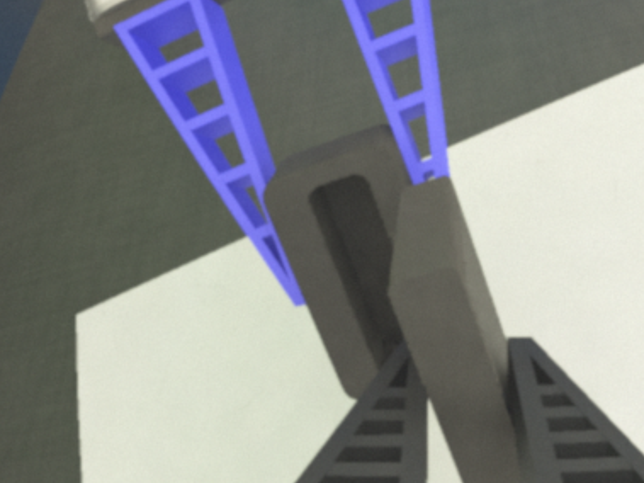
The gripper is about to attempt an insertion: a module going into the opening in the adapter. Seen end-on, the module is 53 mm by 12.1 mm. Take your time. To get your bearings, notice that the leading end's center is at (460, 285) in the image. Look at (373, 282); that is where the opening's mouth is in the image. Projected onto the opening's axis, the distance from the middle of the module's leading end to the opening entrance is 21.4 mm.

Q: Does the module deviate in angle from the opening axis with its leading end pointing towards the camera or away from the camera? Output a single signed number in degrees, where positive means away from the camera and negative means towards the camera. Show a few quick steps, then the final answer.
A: Leading end at (460, 285)
50 mm back along its center line: (468, 385)
If it were straight, that would be at (469, 389)
The difference has a component of 3.1 px towards the camera
At about 4.83 px/mm, that's 3.1 / 4.83 = 0.6 mm
Its rear end leans asin(0.6 / 50) = 1° that way, so its leading end points away from the camera
Answer: 1

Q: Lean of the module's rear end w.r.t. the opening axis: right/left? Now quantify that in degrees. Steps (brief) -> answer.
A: Leading end at (460, 285)
50 mm back along its center line: (468, 385)
If it were straight, that would be at (469, 389)
The difference has a component of 1.1 px left
At about 5.5 px/mm, that's 1.1 / 5.5 = 0.2 mm
Its rear end leans asin(0.2 / 50) = 0° that way
Answer: 0°

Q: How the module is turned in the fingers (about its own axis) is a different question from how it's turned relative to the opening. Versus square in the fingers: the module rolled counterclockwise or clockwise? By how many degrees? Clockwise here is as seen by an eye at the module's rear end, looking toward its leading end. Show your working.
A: Across its leading end, its midline runs from (436, 293) to (485, 278)
Square in the fingers, that would run from (435, 286) to (486, 285)
So it's rolled about 18° counterclockwise
Answer: 18° counterclockwise

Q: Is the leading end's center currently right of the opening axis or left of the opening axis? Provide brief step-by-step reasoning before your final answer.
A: Leading end at (460, 285), opening at (373, 282)
Gap along the axis ≈ 21.4 mm
Pushed straight in, it lands at (458, 254)
Its miss has a component of 83.6 px right
Scale that way ≈ 3.9 px/mm
Offset = 83.6 / 3.9 = 21.4 mm
Answer: Right

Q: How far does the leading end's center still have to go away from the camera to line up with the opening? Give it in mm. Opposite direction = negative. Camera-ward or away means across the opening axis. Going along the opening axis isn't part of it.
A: 8.7

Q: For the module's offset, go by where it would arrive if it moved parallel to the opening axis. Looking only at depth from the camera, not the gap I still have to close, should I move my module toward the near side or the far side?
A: Toward the far side.

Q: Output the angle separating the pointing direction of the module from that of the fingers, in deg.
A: 0

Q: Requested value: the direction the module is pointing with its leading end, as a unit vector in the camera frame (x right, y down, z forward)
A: [-0.02, -0.30, 0.95]

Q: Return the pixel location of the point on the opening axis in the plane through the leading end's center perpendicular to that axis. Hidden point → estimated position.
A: (368, 315)

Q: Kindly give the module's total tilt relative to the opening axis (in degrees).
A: 1

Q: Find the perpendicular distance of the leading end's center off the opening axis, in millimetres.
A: 23.2
